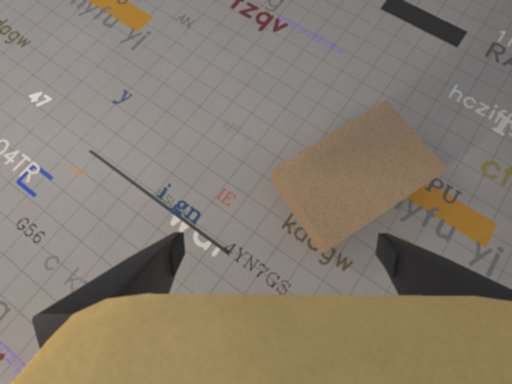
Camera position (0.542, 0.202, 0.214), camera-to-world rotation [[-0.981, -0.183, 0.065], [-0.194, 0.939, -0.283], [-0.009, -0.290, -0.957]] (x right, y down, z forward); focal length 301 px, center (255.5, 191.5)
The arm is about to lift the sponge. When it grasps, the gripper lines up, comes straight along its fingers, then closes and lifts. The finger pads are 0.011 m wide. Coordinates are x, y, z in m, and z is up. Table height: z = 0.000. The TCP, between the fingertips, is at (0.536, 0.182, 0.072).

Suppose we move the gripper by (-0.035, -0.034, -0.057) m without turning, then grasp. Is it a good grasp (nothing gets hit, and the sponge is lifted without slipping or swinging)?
No

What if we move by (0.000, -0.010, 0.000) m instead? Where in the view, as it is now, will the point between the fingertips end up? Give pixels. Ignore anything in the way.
(283, 223)

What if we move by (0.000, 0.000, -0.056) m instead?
(274, 254)

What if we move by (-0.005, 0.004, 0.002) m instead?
(288, 252)

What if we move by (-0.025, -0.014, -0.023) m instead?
(326, 231)
